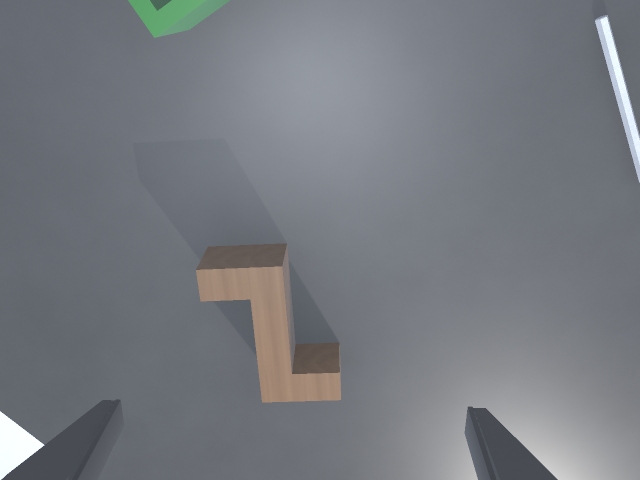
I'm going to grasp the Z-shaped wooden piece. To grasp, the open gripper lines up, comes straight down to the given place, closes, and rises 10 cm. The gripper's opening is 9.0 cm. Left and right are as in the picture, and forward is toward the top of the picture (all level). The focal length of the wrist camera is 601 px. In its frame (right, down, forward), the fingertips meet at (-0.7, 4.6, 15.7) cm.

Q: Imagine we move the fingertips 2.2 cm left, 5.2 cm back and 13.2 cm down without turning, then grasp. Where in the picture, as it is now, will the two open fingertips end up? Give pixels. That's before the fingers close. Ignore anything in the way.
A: (179, 327) and (359, 331)

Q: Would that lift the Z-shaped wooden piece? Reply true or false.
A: true
